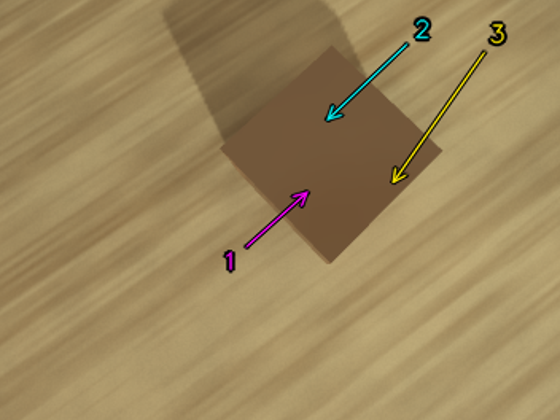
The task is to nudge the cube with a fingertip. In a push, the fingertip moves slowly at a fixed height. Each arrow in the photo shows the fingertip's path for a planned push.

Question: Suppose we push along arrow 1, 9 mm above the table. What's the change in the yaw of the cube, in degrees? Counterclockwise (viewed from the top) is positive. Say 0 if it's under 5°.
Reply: 0
